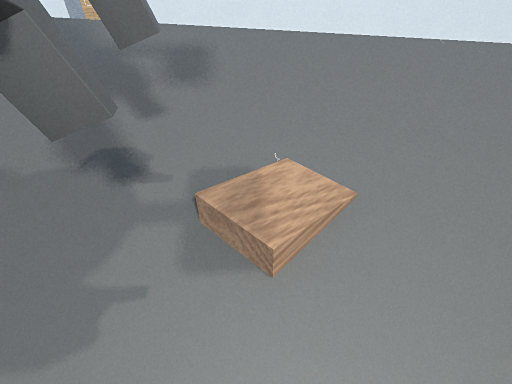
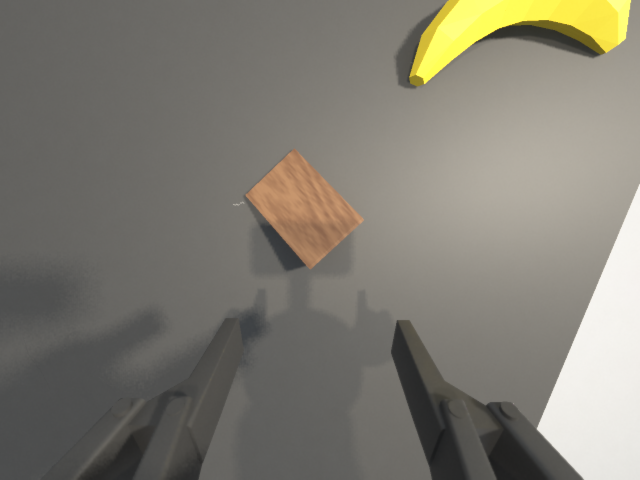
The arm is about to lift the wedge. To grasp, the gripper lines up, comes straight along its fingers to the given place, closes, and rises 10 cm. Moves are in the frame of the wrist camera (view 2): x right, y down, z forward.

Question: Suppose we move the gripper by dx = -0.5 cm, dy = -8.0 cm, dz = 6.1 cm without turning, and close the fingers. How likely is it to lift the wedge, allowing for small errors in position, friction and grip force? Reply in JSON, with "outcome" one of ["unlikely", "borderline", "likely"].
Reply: {"outcome": "unlikely"}
